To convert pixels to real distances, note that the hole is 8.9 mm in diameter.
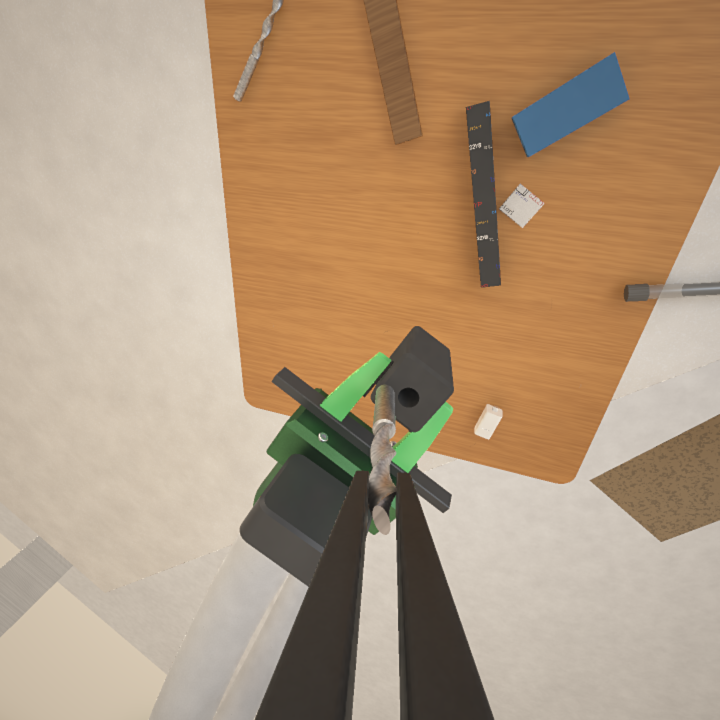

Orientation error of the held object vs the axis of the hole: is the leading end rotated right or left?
left
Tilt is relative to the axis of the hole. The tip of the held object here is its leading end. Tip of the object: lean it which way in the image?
Right
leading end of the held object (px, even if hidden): (385, 392)
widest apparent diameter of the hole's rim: 21 px
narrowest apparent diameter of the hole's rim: 20 px
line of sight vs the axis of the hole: 20.5 deg
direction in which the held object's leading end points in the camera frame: [0.07, -0.26, 0.96]
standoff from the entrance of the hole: 1 mm
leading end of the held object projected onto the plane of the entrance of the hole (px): (385, 391)
